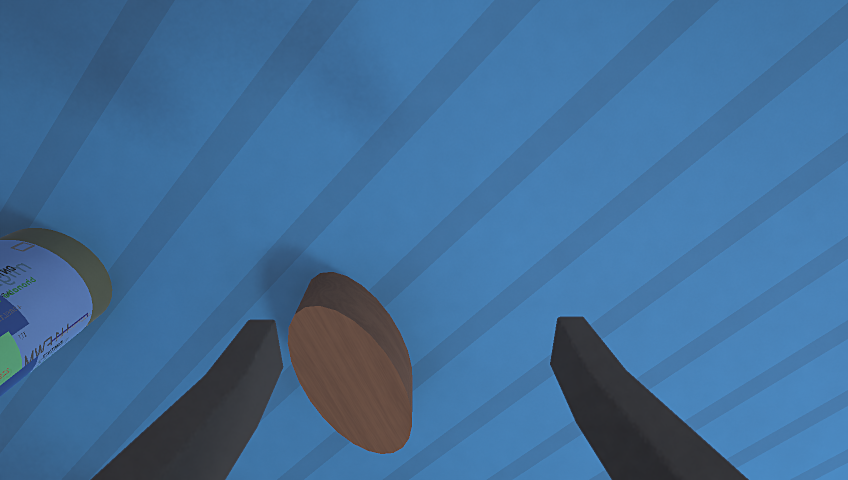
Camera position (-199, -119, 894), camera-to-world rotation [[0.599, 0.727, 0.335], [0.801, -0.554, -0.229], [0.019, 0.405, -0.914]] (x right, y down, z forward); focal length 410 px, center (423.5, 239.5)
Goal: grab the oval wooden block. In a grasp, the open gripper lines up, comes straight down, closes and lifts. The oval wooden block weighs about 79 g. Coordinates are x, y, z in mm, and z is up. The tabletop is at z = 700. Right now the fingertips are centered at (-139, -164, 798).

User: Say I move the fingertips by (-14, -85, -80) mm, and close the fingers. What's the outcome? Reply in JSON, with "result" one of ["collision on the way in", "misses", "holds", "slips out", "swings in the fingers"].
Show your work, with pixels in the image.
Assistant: Open fingertips: (185, 309) and (344, 307)
Their height above the table: 19 mm
Way in: a finger hits the oval wooden block at (338, 311).
Answer: {"result": "collision on the way in"}
